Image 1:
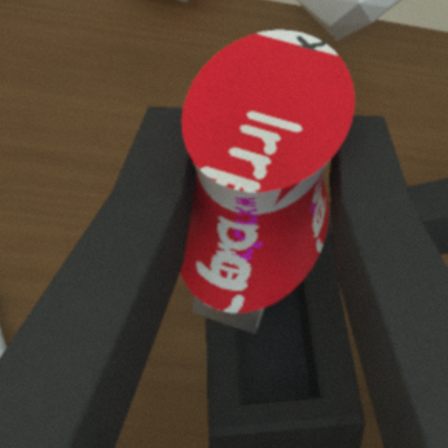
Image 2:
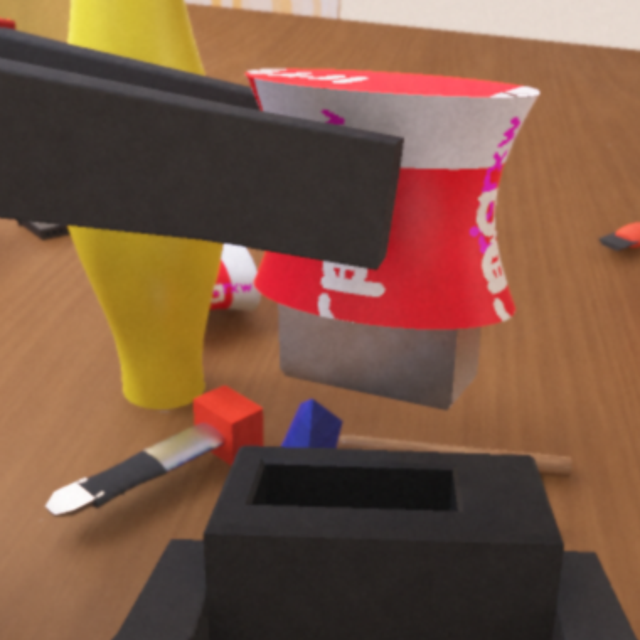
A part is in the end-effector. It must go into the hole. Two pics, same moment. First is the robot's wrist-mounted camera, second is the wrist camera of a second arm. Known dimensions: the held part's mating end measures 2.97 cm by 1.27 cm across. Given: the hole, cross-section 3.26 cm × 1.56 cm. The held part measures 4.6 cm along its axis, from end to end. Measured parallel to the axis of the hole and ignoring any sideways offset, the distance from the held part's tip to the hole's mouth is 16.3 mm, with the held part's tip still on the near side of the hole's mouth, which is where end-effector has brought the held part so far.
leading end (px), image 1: (247, 265)
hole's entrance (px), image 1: (273, 322)
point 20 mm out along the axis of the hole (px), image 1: (277, 264)
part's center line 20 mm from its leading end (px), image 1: (257, 199)
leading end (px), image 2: (378, 379)
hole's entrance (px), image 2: (357, 483)
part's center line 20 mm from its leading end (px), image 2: (382, 260)
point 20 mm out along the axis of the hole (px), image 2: (359, 368)
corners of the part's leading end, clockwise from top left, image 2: (285, 376), (318, 351), (471, 382), (447, 410)
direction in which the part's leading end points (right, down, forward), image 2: [-0.04, 0.89, 0.45]
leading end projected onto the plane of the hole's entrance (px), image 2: (376, 468)
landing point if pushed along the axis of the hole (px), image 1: (246, 311)
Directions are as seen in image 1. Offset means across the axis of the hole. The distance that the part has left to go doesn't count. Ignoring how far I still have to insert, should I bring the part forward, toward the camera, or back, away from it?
I should bring it forward.
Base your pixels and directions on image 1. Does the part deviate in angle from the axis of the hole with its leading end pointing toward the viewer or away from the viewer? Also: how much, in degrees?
1° toward
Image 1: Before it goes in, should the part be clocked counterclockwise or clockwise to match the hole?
counterclockwise
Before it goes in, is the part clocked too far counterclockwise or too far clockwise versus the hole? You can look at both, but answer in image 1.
clockwise
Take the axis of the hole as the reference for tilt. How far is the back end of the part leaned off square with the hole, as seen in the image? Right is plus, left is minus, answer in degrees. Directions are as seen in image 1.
4°
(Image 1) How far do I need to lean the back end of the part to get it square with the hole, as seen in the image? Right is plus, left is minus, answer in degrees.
-4°
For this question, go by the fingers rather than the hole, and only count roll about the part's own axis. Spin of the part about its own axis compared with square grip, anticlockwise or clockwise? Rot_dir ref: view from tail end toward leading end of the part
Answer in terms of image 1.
clockwise
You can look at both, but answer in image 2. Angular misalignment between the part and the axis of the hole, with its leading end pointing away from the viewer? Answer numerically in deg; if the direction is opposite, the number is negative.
+4
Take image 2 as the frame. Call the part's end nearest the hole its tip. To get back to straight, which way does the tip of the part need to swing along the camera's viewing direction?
Toward the camera
